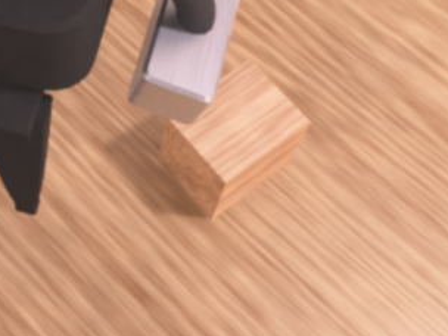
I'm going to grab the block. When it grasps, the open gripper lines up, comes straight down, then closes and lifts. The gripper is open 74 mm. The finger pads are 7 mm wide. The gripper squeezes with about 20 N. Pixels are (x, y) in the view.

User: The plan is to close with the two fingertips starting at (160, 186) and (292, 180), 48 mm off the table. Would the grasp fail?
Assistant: Yes
